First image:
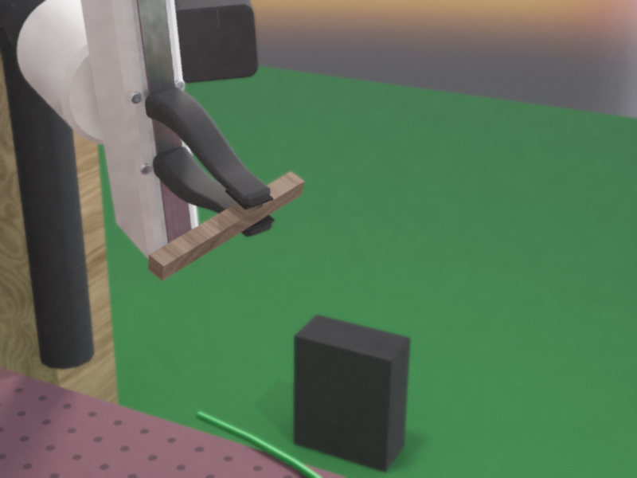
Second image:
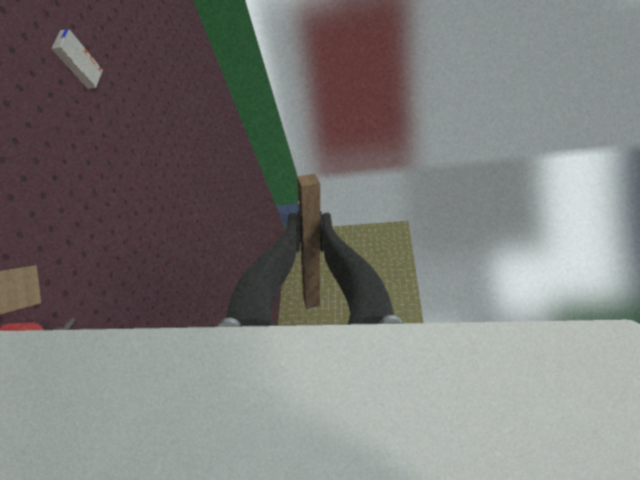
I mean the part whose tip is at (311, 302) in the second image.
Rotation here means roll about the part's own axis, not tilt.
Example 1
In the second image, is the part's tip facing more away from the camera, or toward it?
away
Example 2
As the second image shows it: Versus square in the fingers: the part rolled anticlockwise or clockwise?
anticlockwise
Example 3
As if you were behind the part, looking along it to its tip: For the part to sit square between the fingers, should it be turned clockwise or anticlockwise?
clockwise
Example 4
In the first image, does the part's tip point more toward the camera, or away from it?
toward
